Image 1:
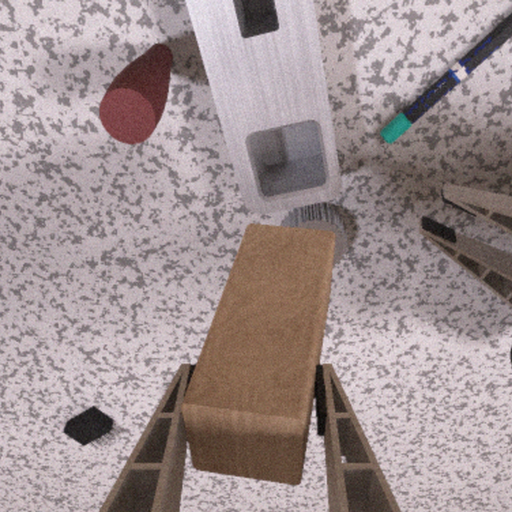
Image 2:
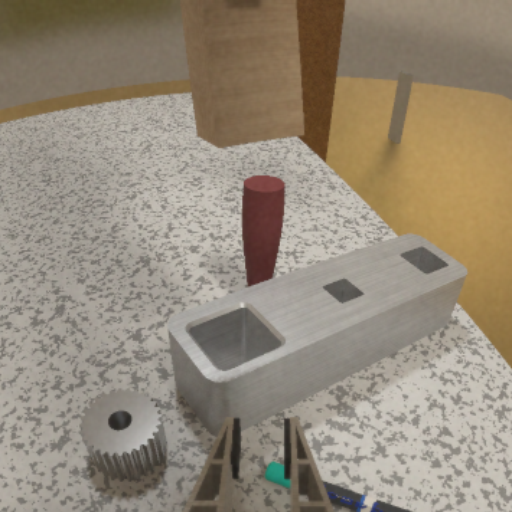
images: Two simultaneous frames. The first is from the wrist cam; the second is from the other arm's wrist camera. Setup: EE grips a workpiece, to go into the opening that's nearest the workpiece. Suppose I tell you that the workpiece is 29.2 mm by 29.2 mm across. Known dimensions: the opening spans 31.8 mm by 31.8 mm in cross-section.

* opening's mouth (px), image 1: (288, 162)
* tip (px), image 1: (290, 262)
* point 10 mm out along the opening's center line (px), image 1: (289, 171)
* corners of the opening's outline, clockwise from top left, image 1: (247, 137), (316, 122), (327, 186), (263, 199)
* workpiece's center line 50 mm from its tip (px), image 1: (262, 372)
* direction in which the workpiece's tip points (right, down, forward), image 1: [0.17, -0.70, 0.70]
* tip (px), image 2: (248, 134)
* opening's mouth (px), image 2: (234, 334)
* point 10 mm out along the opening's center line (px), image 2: (234, 316)
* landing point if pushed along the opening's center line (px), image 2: (242, 329)
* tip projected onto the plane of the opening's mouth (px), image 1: (285, 153)
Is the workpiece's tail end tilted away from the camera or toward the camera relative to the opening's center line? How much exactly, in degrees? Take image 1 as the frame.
away, 4°
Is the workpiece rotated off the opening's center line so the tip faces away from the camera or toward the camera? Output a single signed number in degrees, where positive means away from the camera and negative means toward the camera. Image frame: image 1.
-4
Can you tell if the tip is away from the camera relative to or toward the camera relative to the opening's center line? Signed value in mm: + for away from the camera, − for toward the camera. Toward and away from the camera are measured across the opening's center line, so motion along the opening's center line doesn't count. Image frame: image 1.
-4.4
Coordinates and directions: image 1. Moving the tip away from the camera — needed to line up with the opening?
yes
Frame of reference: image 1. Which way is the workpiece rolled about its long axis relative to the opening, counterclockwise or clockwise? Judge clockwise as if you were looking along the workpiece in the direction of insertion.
clockwise
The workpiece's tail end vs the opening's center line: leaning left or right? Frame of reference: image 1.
left
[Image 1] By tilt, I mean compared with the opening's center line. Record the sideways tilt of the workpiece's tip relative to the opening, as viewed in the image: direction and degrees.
Right, 10°
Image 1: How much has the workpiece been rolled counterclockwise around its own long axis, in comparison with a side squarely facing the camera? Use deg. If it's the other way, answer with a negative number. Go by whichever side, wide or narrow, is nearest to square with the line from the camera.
+10
